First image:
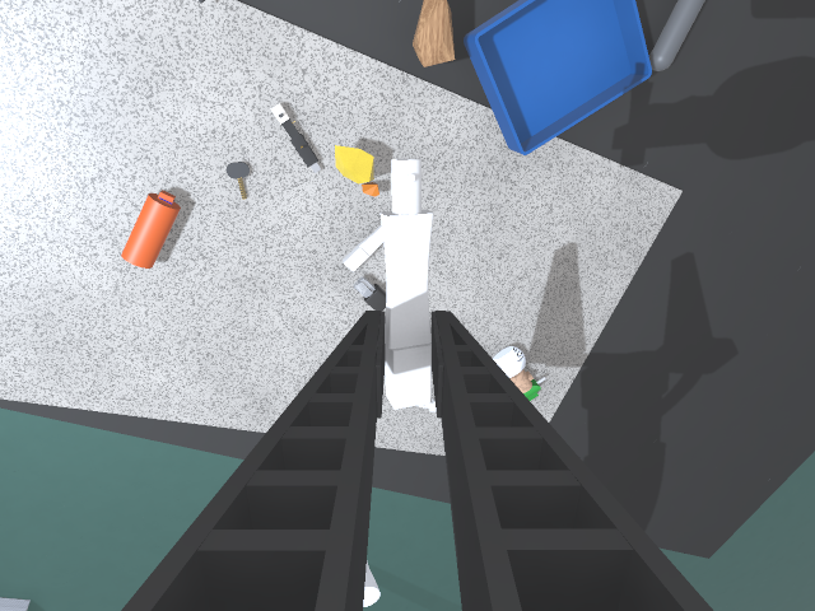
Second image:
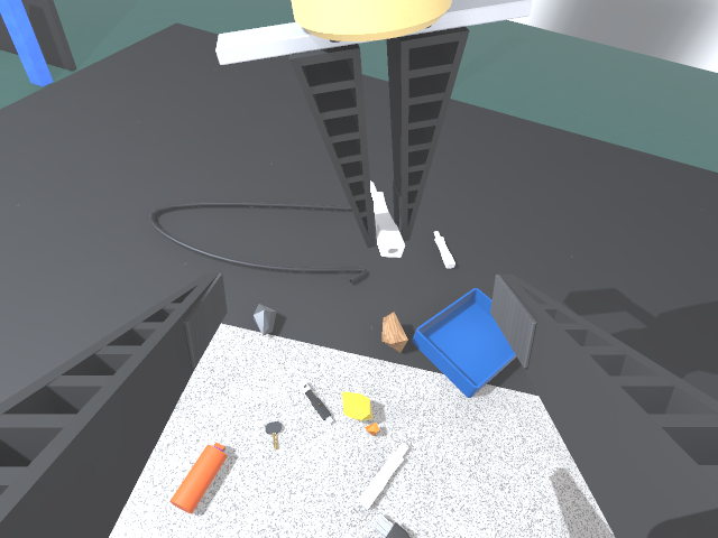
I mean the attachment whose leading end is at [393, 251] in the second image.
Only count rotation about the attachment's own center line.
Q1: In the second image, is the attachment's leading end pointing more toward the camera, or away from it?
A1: toward
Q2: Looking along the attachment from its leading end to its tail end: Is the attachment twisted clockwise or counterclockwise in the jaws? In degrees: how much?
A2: 18° clockwise
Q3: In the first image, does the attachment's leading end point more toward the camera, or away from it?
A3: away
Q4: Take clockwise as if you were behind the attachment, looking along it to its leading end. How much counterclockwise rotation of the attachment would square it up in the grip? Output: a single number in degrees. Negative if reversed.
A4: -18
